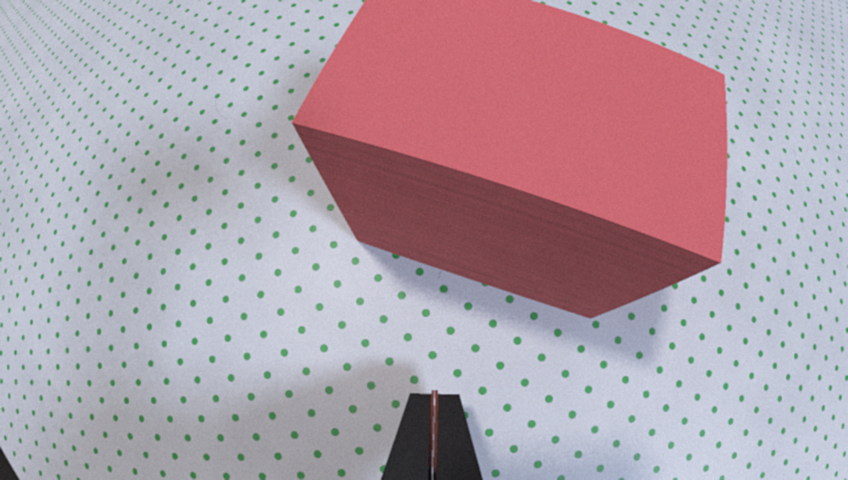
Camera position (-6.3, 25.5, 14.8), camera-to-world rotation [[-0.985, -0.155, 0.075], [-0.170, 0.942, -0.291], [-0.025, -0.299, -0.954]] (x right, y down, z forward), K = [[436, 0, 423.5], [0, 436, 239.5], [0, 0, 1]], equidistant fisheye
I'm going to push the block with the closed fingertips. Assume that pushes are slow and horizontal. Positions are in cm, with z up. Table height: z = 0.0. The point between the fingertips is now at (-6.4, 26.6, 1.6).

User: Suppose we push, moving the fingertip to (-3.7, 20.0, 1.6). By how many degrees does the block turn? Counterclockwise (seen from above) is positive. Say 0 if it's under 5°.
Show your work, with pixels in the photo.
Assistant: The push goes from (434, 410) to (385, 191).
In the photo, it goes mostly up.
The center of mass is at (512, 168). Projected to the push's height, it's at (500, 200).
The push's line passes left of the center of mass.
Pushing up, left of the center of mass, turns it clockwise.
Answer: -24
